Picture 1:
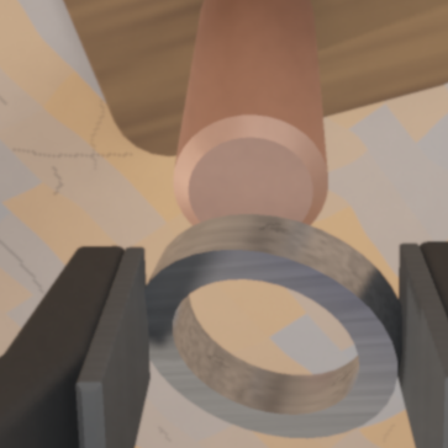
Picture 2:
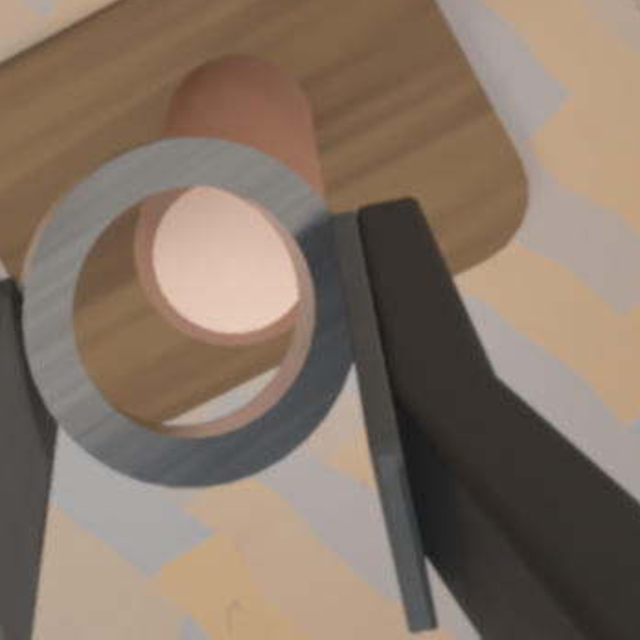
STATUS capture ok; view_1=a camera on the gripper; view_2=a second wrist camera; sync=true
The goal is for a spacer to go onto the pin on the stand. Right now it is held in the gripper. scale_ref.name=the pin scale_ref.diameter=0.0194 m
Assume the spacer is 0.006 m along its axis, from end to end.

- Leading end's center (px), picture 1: x=277, y=311
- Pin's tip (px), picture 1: x=250, y=192
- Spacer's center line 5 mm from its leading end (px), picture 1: x=265, y=345
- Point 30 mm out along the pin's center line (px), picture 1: x=244, y=346
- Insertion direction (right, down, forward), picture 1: [0.00, -0.46, 0.89]
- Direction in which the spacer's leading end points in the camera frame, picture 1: [0.25, -0.59, 0.77]
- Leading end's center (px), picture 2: x=183, y=303
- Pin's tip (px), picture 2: x=232, y=256
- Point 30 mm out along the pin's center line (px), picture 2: x=226, y=370
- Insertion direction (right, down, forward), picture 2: [0.04, -0.10, 0.99]
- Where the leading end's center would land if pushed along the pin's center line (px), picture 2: x=192, y=234
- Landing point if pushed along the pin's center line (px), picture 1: x=277, y=212
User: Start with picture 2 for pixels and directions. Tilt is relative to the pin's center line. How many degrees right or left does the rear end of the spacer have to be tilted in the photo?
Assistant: 11° left.
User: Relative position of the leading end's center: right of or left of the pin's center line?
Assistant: Left
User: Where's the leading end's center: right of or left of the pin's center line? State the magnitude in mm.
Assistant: Left, 4.0 mm
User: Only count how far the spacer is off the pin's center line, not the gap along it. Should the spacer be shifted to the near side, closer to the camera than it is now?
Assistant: No
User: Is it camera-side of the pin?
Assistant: Yes.
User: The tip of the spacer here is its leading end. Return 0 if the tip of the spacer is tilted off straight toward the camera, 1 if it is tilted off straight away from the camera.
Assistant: 1
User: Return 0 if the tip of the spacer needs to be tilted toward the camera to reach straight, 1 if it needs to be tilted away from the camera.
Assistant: 0
